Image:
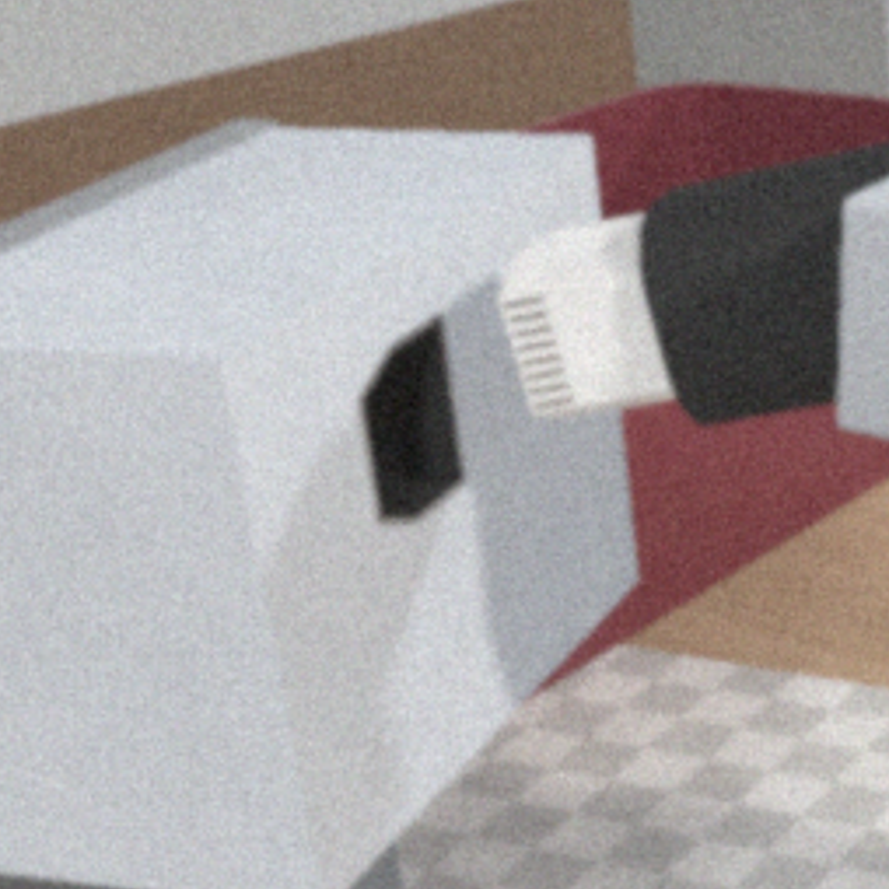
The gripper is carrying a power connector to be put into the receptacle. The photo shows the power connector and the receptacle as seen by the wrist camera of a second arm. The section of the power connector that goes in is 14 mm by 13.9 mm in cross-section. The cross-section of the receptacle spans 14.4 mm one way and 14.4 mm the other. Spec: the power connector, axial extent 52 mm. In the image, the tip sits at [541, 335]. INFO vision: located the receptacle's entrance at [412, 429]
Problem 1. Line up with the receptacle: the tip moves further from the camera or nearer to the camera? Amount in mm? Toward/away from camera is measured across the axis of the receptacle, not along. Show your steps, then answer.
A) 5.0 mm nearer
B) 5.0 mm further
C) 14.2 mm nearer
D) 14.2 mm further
Tip at [541, 335], receptacle at [412, 429]
Gap along the axis ≈ 9.0 mm
Pushed straight in, it lands at [443, 330]
Its miss has a component of 28.4 px further from the camera
Scale that way ≈ 5.69 px/mm
Offset = 28.4 / 5.69 = 5.0 mm
=> A
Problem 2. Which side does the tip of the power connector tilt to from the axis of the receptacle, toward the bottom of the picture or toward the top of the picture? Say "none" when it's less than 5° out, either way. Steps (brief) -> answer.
Tip at [541, 335]
20 mm back along its center line: [768, 290]
If it were straight, that would be at [769, 346]
The difference has a component of 55.8 px toward the top of the picture
At about 12.58 px/mm, that's 55.8 / 12.58 = 4.4 mm
Its back end leans asin(4.4 / 20) = 13° that way, so its tip points toward the bottom of the picture
=> down
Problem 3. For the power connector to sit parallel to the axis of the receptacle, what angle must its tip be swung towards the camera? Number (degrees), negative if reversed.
-2
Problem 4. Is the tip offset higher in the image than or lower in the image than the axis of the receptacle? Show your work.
Tip at [541, 335], receptacle at [412, 429]
Gap along the axis ≈ 9.0 mm
Pushed straight in, it lands at [443, 330]
Its miss has a component of 101.0 px toward the top of the picture
Scale that way ≈ 12.13 px/mm
Offset = 101.0 / 12.13 = 8.3 mm
=> higher
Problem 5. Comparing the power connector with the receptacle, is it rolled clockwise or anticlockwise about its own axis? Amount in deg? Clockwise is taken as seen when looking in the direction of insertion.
clockwise, 2°
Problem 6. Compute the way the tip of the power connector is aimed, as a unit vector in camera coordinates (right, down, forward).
[-0.95, 0.13, 0.27]
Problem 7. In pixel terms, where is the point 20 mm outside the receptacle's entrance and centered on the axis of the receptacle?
[637, 443]
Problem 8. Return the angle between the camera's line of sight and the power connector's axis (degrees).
68°
